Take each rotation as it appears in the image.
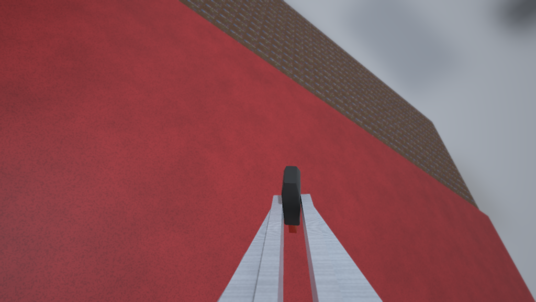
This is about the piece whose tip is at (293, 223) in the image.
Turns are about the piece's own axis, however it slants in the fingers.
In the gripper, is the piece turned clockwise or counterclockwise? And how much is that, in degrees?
Clockwise, 6°

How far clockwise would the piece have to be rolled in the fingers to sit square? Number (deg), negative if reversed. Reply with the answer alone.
-6

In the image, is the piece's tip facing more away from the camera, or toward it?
Away
